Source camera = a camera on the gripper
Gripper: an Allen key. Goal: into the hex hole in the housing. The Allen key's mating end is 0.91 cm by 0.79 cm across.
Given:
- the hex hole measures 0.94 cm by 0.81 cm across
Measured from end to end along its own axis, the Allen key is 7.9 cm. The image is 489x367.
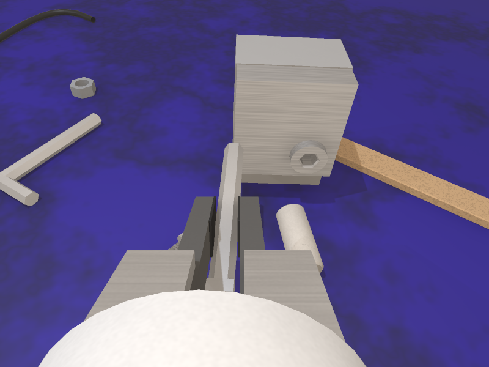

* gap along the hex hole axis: 4.3 mm
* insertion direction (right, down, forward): [0.00, -0.73, 0.69]
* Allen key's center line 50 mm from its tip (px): (226, 232)
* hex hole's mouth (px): (309, 160)
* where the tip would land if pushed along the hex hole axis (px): (234, 142)
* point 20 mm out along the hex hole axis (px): (314, 189)
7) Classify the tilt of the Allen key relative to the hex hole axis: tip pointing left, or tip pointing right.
right
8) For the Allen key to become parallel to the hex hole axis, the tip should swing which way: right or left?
left
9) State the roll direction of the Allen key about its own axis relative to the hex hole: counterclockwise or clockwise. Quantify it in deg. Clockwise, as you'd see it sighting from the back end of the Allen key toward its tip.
counterclockwise, 2 degrees
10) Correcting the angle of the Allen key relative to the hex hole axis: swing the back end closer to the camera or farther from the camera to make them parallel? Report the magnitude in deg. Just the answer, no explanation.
farther, 1 degree
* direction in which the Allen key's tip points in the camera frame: [0.05, -0.72, 0.69]
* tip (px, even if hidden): (234, 148)
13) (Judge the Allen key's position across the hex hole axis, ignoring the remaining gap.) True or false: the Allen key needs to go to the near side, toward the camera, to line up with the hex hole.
False
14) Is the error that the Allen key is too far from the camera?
No
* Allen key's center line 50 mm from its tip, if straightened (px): (232, 233)
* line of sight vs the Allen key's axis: 40 degrees
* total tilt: 3 degrees
